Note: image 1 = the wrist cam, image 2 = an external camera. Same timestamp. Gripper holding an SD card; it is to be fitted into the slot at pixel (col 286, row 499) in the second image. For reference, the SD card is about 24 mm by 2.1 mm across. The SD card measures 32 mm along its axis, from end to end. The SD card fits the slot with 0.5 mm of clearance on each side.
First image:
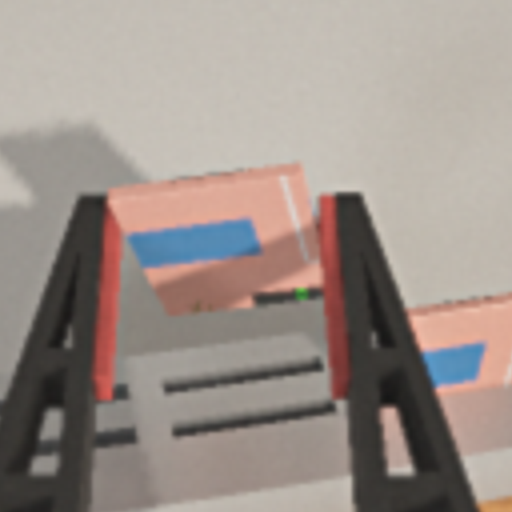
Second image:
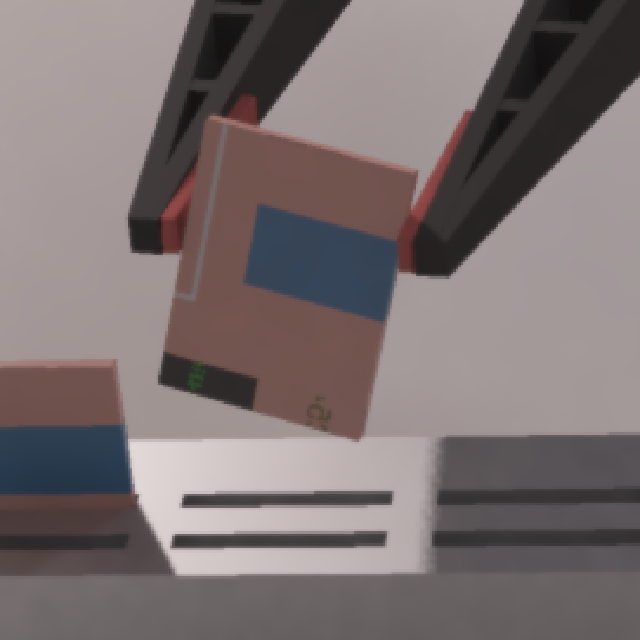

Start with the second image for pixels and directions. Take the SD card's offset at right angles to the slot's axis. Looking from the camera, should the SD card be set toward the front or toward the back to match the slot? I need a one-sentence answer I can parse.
It should be set toward the back.
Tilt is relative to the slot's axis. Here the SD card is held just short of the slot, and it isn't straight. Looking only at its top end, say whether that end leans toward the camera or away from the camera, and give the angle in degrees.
Away from the camera, 9°
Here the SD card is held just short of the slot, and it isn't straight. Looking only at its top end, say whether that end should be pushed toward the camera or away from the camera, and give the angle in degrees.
Toward the camera, 9°
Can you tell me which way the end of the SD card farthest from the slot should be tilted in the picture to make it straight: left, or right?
Left
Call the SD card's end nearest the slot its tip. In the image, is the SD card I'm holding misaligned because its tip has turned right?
No
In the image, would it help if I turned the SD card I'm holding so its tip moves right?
Yes
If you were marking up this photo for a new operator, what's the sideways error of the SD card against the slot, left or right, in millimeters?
Left, 2 mm
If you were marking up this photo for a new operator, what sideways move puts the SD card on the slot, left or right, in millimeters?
Right, 2 mm
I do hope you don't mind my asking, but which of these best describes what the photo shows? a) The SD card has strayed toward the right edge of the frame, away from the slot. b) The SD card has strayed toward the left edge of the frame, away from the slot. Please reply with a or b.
b
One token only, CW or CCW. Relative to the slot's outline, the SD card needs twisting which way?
CCW
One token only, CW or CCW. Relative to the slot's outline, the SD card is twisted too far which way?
CW
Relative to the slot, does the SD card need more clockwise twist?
No.
